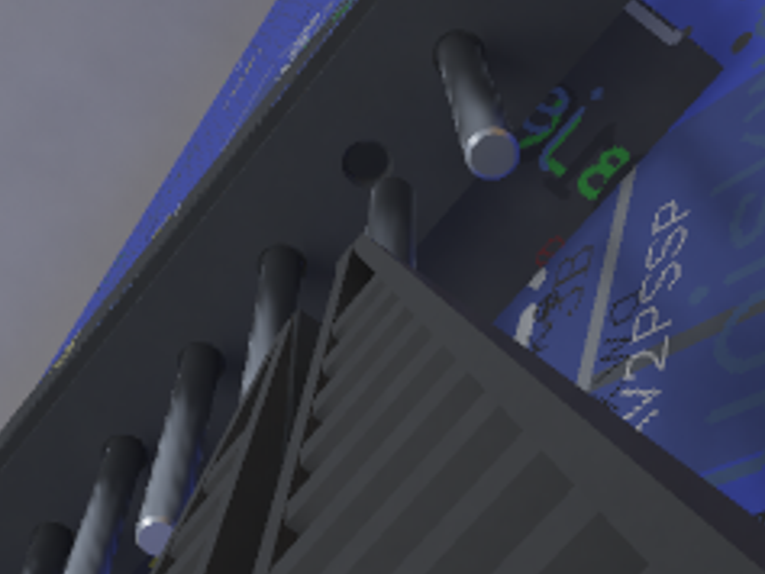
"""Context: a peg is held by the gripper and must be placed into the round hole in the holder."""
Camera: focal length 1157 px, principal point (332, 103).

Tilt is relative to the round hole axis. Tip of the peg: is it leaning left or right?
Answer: Right.

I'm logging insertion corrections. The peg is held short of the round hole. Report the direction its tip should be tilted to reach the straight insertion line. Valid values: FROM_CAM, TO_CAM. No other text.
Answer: TO_CAM

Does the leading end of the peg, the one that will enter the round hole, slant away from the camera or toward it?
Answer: away

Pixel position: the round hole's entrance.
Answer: (367, 164)

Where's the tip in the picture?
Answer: (392, 196)

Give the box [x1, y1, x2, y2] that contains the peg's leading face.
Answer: [374, 179, 410, 213]

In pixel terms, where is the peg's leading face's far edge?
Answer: (393, 213)

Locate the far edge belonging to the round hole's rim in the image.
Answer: (369, 184)

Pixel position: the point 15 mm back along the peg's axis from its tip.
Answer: (390, 237)

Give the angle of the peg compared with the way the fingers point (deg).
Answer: 6°

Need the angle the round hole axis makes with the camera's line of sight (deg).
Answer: 20°

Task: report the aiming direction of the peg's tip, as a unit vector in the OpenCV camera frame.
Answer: [0.07, -0.21, 0.98]

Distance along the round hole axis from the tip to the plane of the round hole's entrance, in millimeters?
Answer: 12.0 mm

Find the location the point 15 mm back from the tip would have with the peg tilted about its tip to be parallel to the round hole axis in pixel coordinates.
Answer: (397, 248)

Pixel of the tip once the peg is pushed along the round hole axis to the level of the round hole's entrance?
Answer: (389, 161)
